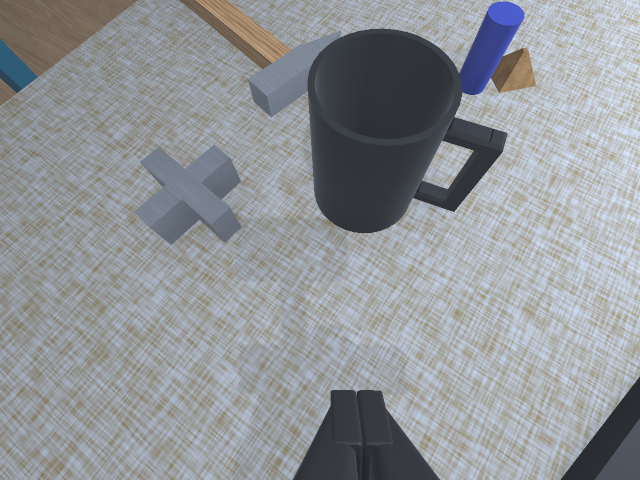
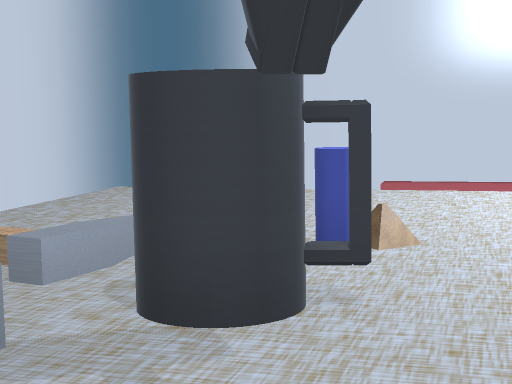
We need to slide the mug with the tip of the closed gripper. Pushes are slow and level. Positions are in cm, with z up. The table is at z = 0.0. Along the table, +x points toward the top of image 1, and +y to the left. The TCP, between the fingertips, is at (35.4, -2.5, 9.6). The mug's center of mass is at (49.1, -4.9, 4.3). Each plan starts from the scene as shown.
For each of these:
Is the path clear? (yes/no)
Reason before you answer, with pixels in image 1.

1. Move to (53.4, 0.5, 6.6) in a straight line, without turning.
Path of the gripper's tip: (355, 408) to (291, 76)
Height above the table: 9.6 cm to 6.6 cm
After 11.5 cm, a finger hits the mug at (323, 144).
Answer: no

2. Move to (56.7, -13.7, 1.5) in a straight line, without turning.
Path of the gripper's tip: (355, 408) to (478, 95)
Height above the table: 9.6 cm to 1.5 cm
After 13.2 cm, a finger hits the mug at (465, 172).
Answer: no
